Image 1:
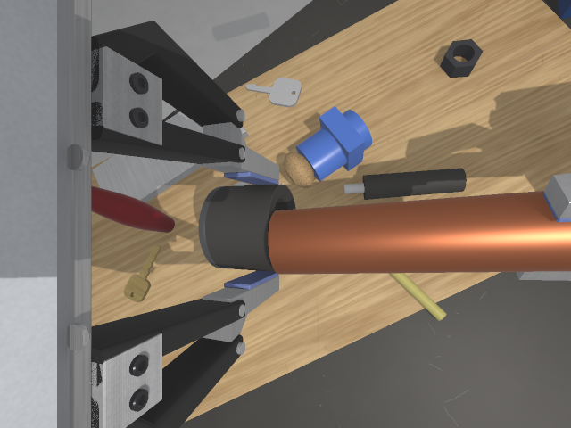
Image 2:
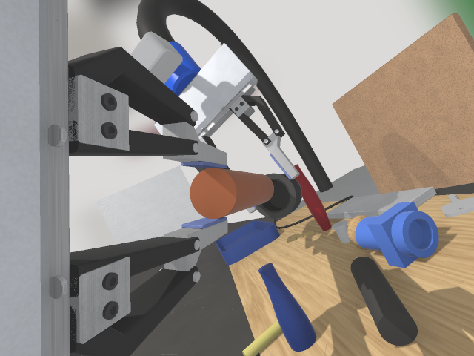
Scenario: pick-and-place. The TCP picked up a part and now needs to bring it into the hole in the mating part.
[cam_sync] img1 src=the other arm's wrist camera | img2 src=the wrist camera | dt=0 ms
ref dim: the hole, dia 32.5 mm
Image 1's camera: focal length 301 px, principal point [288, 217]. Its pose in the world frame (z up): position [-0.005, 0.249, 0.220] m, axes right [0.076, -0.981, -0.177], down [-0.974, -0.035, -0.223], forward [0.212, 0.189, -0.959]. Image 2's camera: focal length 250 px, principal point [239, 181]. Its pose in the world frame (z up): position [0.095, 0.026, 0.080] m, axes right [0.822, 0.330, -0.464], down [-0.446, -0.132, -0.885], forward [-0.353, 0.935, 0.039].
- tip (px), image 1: [279, 242]
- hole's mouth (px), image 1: [284, 227]
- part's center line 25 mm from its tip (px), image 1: [328, 239]
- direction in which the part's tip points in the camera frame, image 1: [-0.96, 0.06, 0.28]
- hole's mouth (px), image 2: [273, 195]
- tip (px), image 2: [259, 188]
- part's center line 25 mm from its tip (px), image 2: [253, 189]
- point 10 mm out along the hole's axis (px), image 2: [270, 196]
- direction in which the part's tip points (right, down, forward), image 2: [0.32, 0.01, 0.95]
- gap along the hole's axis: 2.6 mm
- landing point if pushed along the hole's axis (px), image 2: [260, 188]
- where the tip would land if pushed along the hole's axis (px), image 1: [274, 241]
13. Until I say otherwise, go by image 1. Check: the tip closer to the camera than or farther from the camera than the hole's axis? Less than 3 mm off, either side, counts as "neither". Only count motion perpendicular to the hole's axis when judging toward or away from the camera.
closer
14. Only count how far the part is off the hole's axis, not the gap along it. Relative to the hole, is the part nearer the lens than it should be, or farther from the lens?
Nearer
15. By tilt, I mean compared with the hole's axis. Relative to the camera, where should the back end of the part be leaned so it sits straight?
Toward the camera
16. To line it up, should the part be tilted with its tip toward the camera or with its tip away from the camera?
Tilt it 2° with its tip away from the camera.
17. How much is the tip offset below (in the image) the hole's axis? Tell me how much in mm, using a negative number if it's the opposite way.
7.4
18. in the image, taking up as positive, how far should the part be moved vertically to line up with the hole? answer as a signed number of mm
+7.4 mm
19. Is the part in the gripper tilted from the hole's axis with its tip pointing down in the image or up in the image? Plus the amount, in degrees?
4° down
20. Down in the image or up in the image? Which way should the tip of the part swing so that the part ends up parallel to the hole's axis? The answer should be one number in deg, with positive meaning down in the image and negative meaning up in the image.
-4
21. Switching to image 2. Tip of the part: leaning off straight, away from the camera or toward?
Away
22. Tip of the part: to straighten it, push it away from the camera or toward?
Toward
